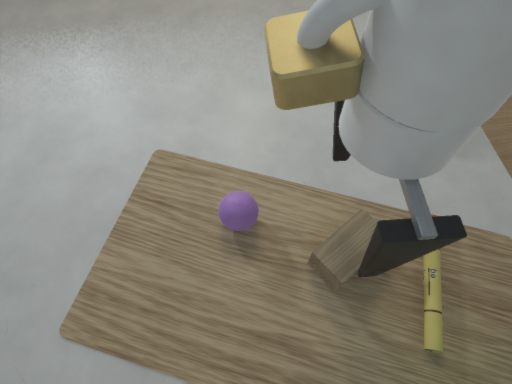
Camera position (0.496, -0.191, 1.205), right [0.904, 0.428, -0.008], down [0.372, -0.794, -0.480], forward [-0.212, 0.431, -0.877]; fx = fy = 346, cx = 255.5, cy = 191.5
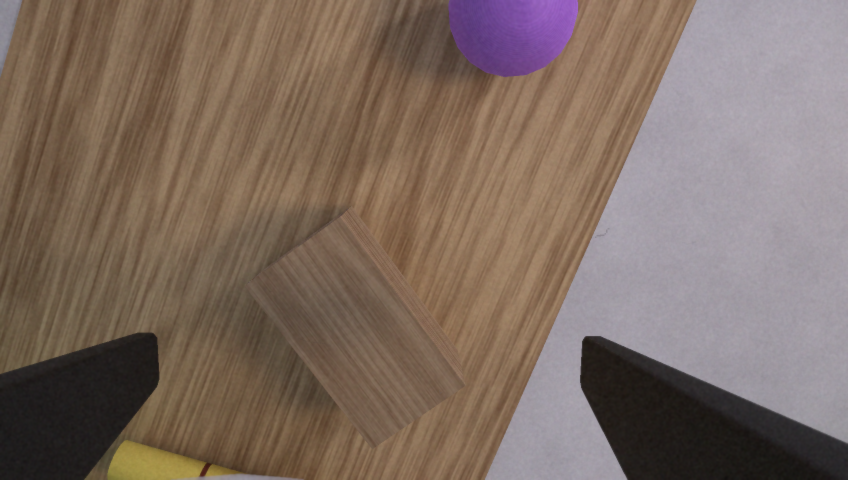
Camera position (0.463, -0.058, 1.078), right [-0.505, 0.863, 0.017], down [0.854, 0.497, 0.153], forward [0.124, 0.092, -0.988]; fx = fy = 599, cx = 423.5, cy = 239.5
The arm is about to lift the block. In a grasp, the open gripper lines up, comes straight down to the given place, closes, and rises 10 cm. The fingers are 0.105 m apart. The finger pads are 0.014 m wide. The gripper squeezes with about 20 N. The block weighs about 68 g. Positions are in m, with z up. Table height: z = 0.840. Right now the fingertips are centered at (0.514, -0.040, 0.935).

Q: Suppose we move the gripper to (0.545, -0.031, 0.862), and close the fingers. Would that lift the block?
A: Yes

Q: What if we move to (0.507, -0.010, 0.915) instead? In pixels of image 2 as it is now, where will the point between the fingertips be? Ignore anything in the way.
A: (481, 365)

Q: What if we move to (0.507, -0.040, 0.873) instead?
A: (393, 281)
